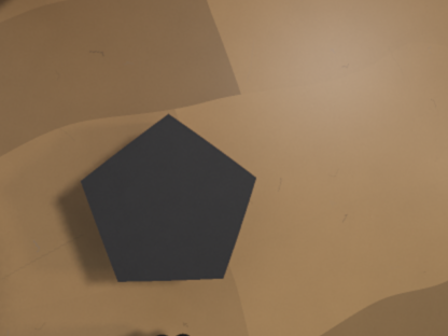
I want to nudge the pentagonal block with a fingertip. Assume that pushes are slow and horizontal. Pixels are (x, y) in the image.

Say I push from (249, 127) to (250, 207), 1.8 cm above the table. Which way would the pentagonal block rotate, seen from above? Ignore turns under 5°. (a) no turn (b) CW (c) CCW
b
